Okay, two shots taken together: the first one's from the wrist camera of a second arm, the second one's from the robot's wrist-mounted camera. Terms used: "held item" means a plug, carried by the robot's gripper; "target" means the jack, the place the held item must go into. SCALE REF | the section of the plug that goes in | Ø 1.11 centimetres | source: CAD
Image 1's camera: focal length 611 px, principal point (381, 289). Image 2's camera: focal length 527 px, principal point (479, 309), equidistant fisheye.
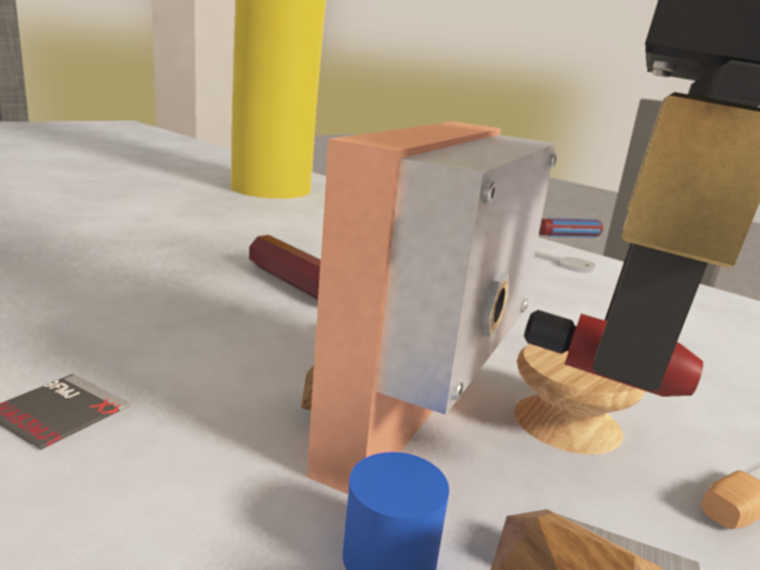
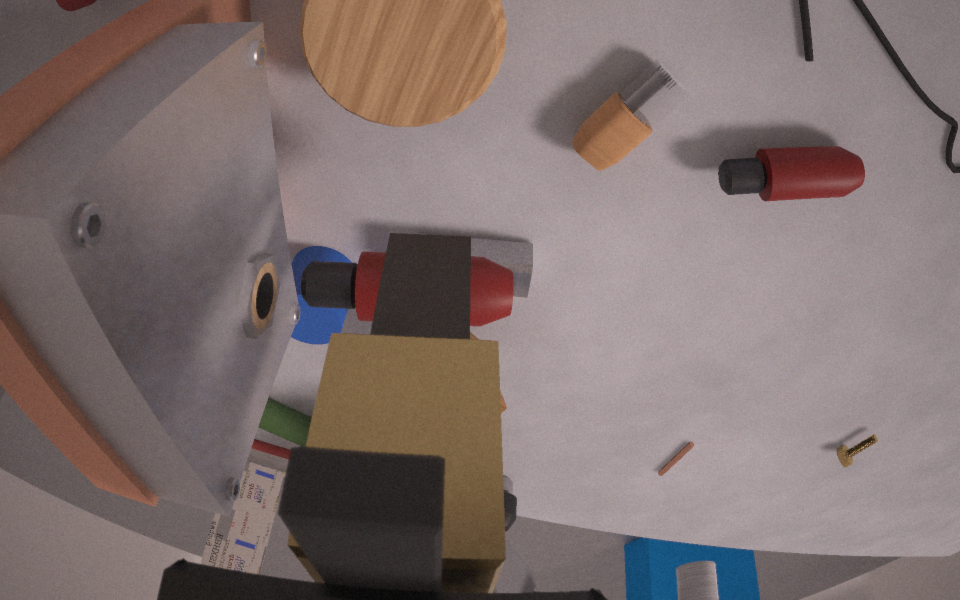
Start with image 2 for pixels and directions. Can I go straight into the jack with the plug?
Not yet. Swing the plug's rear end 5.0° down in the image, pivoting on its tip. Shift the plug 0.43 cm down in the image and 0.21 cm toward the camera. Then slide it straight in.
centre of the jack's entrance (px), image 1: (499, 305)
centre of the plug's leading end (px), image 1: (527, 324)
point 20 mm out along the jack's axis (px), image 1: (563, 321)
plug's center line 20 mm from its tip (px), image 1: (592, 345)
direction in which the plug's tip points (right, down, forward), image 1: [-0.91, -0.29, 0.31]
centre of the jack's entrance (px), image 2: (264, 296)
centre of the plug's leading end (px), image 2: (305, 283)
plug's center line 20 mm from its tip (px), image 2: (386, 287)
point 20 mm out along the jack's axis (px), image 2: (343, 307)
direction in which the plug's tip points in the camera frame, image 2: [-1.00, -0.05, -0.05]
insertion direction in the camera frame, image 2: [-0.99, -0.13, -0.04]
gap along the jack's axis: 0.93 cm
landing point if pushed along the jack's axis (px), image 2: (270, 279)
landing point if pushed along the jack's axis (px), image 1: (498, 317)
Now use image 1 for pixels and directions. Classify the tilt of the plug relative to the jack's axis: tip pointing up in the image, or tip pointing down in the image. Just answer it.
up
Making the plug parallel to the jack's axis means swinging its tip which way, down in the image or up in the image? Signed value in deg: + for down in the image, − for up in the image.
2.9
